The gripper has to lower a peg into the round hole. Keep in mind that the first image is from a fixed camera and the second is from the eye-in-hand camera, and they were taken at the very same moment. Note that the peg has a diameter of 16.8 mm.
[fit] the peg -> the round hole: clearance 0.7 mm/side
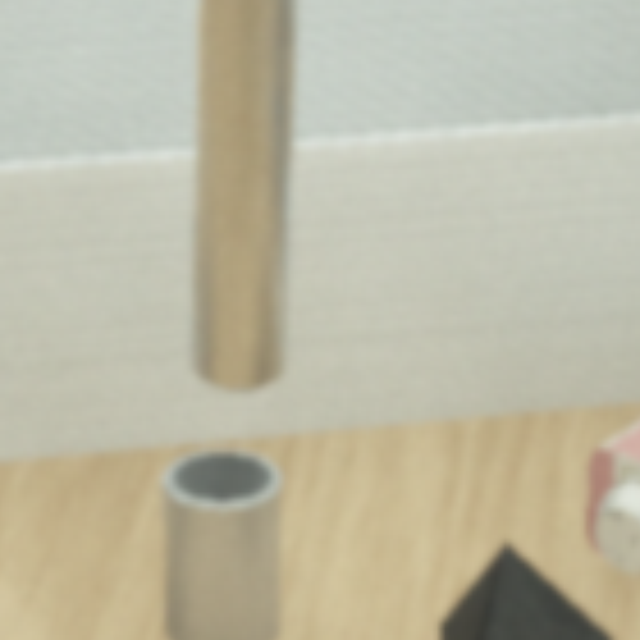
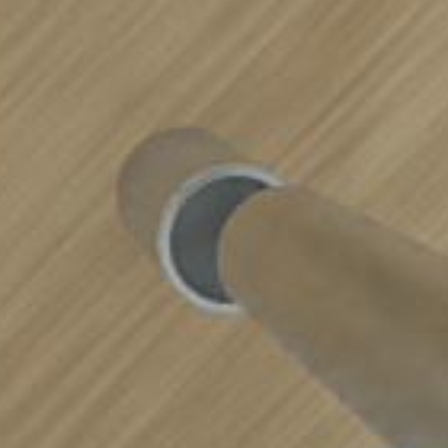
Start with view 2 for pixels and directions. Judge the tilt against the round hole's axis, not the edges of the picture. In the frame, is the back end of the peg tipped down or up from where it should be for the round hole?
up
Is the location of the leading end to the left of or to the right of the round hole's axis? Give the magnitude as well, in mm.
0 mm
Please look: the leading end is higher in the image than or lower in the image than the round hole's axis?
Higher
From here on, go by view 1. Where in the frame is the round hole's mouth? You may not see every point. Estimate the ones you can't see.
(222, 477)
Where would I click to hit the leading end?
(237, 370)
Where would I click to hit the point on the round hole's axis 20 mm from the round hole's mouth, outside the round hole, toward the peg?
(221, 378)
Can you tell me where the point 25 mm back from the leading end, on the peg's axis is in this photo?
(241, 244)
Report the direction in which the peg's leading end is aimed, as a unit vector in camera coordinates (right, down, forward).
[-0.05, 0.86, 0.50]
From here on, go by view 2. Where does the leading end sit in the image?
(284, 252)
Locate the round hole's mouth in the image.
(234, 240)
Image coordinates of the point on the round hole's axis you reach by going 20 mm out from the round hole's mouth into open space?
(277, 280)
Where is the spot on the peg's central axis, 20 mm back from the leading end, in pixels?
(340, 292)
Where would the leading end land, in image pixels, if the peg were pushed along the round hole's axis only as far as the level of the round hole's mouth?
(232, 209)
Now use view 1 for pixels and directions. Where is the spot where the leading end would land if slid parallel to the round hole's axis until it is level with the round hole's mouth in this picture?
(238, 486)
